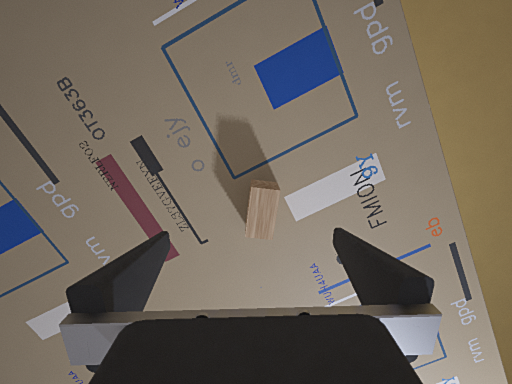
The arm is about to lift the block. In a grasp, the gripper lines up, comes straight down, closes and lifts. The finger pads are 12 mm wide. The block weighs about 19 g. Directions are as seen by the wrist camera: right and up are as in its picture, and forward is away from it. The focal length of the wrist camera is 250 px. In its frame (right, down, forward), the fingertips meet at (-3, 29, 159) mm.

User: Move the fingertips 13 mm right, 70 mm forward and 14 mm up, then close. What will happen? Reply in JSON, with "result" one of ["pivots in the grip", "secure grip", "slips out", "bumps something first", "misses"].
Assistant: {"result": "secure grip"}

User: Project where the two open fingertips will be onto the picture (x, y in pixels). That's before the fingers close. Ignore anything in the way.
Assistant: (210, 209) and (324, 207)

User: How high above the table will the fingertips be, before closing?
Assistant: 14 mm
